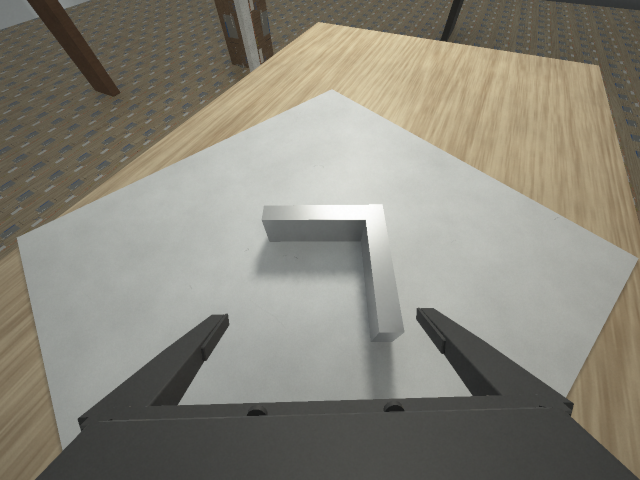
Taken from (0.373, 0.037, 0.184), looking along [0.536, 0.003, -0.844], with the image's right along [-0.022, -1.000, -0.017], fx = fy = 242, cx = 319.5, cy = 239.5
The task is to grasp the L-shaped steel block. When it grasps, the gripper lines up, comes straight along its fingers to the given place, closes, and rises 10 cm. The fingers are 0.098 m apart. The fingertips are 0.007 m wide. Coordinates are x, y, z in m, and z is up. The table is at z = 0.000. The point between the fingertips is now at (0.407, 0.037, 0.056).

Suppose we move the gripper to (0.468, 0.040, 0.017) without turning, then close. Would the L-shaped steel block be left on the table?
Yes

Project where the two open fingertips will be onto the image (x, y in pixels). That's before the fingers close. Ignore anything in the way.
(255, 253) and (379, 249)

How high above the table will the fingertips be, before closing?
0.017 m
